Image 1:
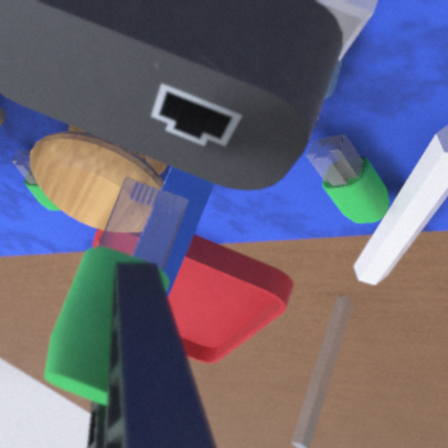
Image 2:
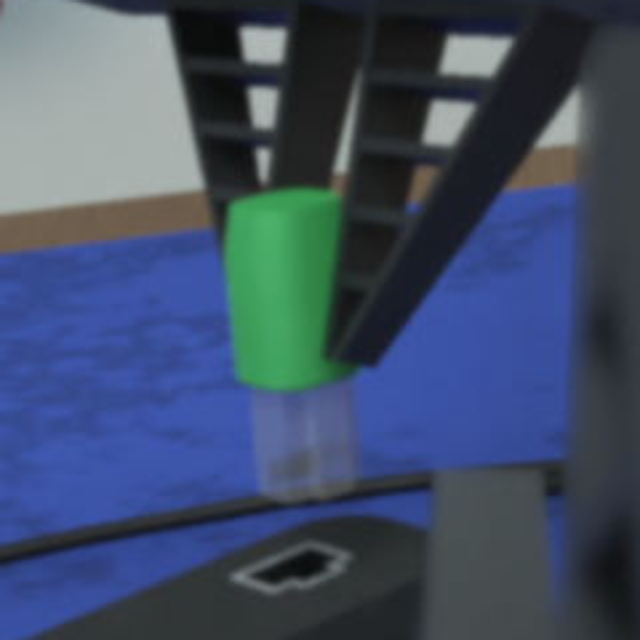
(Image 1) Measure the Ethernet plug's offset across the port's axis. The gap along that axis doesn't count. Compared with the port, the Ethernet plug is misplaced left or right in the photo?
Left

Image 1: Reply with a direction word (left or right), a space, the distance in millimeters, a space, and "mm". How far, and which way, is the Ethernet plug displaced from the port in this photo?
left 0.9 mm

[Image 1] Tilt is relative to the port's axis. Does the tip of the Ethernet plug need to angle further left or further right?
Further right

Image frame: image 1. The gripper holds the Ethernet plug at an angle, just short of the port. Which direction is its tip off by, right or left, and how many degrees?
Left, 3 degrees

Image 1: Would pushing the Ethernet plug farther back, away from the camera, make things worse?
Yes
